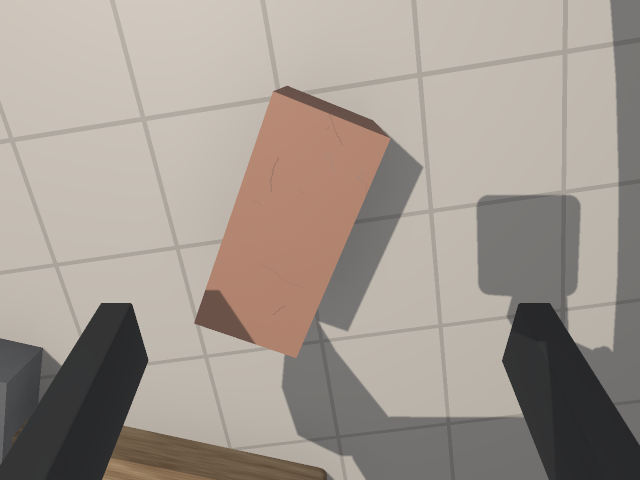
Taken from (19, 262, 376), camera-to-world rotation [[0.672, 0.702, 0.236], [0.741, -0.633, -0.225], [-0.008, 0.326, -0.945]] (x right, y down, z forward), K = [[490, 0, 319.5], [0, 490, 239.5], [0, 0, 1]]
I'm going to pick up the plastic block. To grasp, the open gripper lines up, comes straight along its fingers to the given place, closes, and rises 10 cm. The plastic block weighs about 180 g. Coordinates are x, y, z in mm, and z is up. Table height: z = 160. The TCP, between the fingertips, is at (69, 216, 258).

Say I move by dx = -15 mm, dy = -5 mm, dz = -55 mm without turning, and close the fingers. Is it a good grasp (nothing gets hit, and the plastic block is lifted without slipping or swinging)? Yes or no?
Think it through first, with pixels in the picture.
Open fingertips: (153, 239) and (423, 239)
Their height above the table: 43 mm
Way in: clear.
The fingers overlap it by 21 mm from their tips.
Width at the pads: 49 mm
Once gripped, the pads press on it about 5° from head-on.
Weight: about 180 g
Center of mass: (291, 212)
The pads can hold that.
Answer: Yes
